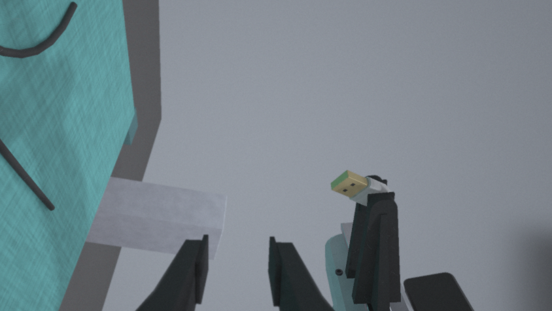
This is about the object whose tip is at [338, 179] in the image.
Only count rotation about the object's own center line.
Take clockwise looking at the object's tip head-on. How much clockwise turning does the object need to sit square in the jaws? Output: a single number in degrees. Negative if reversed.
-17
